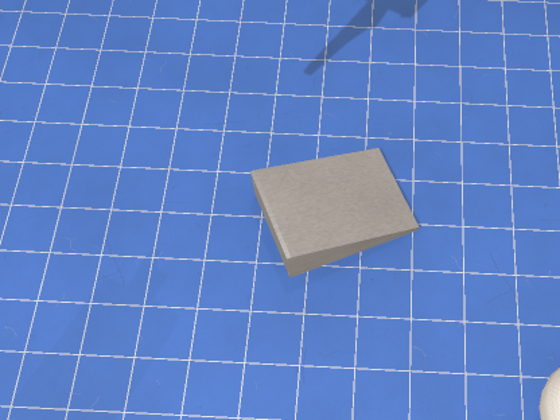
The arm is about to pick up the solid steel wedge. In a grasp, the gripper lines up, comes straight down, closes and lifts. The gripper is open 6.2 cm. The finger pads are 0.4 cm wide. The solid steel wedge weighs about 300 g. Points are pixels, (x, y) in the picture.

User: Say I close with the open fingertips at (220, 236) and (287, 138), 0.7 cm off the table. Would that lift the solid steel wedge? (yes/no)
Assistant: no
